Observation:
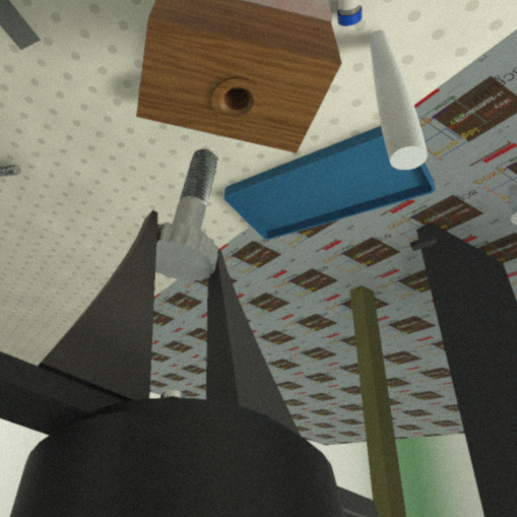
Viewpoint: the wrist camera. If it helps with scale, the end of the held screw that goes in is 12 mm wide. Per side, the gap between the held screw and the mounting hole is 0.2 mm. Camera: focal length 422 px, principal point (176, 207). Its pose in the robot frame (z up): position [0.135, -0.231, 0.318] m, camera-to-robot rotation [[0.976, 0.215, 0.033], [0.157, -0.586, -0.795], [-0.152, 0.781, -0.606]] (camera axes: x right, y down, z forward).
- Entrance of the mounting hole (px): (236, 101)
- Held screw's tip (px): (205, 157)
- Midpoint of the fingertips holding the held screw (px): (184, 232)
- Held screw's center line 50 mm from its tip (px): (179, 250)
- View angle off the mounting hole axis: 32.5 degrees
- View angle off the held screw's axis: 47.0 degrees
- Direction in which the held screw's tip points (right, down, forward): [0.24, -0.78, 0.58]
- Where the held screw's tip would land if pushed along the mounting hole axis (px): (211, 116)

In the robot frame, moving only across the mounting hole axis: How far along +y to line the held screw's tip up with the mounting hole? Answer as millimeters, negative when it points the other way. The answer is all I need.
+11.6

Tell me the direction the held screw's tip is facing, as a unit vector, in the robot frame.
[0.08, 0.03, -1.00]

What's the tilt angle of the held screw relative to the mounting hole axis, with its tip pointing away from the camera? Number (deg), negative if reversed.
-6.4

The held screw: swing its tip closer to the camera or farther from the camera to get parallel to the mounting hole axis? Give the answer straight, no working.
Farther

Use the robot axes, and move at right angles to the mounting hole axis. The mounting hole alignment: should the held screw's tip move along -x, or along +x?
+x

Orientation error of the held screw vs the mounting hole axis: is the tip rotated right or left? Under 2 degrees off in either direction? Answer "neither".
Right

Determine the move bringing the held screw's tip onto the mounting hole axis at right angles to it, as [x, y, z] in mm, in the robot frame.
[9.7, 11.6, -1.1]

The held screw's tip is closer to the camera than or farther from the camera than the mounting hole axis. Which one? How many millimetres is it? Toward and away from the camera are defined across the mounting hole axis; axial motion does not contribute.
Farther, 10.0 mm
